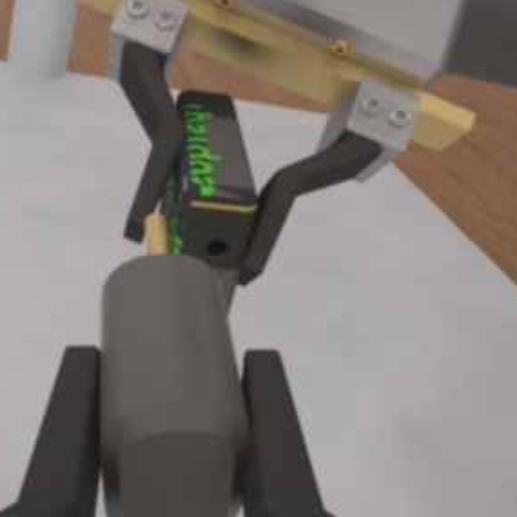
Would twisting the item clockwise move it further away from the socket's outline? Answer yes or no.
No

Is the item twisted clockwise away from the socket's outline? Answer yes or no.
No

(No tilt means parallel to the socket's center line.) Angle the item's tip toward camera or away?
away

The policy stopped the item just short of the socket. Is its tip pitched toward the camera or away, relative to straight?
Its tip is pitched toward the camera.

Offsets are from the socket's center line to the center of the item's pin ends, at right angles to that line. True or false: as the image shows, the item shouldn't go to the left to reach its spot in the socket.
True

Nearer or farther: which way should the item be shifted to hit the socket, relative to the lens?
Farther

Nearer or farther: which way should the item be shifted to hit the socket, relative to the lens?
Farther

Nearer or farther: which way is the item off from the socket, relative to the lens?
Nearer

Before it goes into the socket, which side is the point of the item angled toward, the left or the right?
It's angled toward the left.

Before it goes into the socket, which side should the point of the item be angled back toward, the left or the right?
It should be angled back toward the right.
